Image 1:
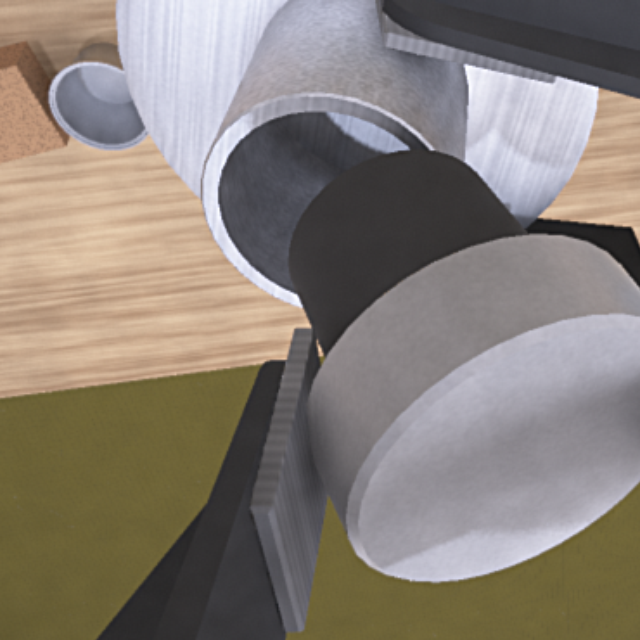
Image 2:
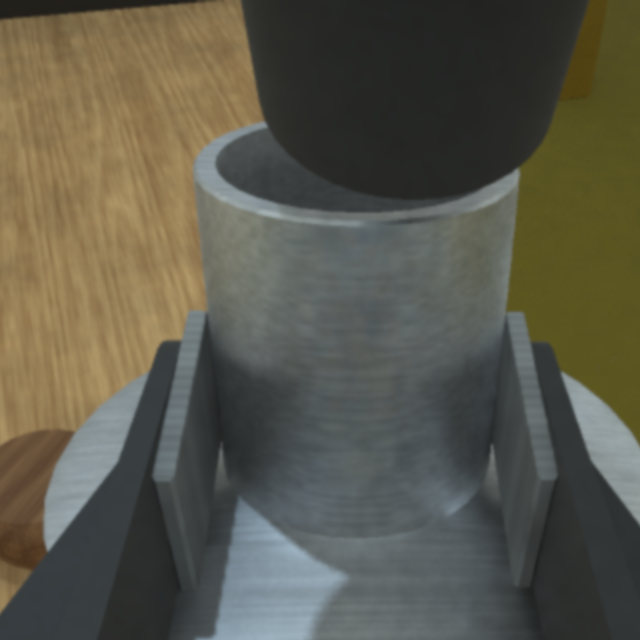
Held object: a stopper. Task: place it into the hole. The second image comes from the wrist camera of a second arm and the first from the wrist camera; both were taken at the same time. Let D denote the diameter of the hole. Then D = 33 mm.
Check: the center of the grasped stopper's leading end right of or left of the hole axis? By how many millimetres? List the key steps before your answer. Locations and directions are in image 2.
Leading end at (407, 86), hole at (357, 159)
Gap along the axis ≈ 10.8 mm
Pushed straight in, it lands at (404, 187)
Its miss has a component of 46.8 px right
Scale that way ≈ 8.83 px/mm
Offset = 46.8 / 8.83 = 5.3 mm
Answer: 5.3 mm right
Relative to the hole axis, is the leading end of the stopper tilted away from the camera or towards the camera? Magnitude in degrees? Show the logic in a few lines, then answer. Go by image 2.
If it were straight, the stopper would be seen about 76° from end-on
It's seen about 48° from end-on
Its rear end leans 76 - 48 = 28° towards the camera, so its leading end points away from the camera
Answer: 28° away
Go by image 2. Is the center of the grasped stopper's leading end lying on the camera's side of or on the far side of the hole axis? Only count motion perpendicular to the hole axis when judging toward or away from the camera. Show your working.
Image 2: leading end at (407, 86), hole at (357, 159)
Image 1: leading end at (395, 243), hole at (332, 215)
Let g be the gap along the axis, d the offset away from image 2's camera, and s the offset to the right in image 2
s ≈ 5.3 mm
In image 2 it looks 7.3 mm out along the axis: 0.95 g + 0.32 d - 0.01 s = 7.3
In image 1 it looks 9.1 mm across the axis (right is positive): -1.0 d - 0.01 s = 9.1
Solving: g = 10.8 mm, d = -9.2 mm
Answer: Camera's side
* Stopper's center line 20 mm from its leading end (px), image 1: (454, 339)
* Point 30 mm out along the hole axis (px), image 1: (301, 343)
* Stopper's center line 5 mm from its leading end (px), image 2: (409, 46)
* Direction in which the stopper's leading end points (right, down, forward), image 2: [-0.05, 0.49, 0.87]
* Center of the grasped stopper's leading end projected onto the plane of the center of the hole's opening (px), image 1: (401, 202)
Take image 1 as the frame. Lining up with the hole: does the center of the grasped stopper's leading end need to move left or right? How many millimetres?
9.4 mm left
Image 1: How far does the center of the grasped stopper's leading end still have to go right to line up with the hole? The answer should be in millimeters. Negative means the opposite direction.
-9.4
